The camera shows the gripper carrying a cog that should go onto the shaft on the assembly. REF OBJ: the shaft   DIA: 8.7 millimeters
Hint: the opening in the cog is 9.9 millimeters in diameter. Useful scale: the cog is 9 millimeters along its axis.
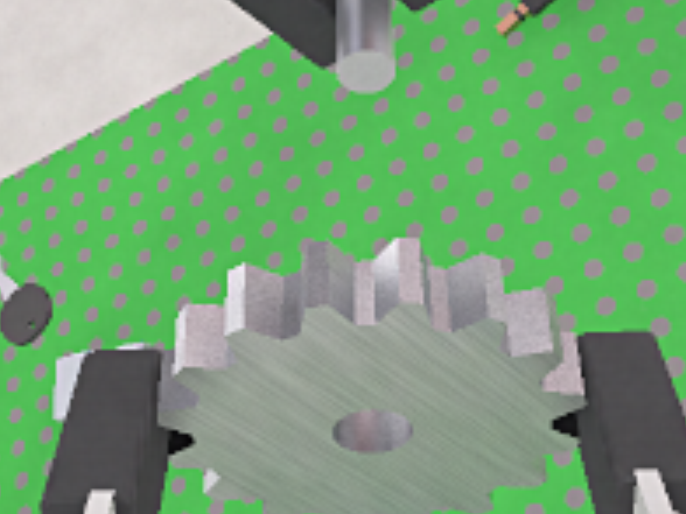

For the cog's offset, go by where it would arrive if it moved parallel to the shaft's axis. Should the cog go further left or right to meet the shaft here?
right
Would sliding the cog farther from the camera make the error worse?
Yes
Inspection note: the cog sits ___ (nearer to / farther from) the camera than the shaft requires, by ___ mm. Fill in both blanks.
Farther from, 1.1 mm
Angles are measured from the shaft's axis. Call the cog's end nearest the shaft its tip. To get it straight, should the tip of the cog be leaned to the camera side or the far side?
Lean it 2° to the camera side.
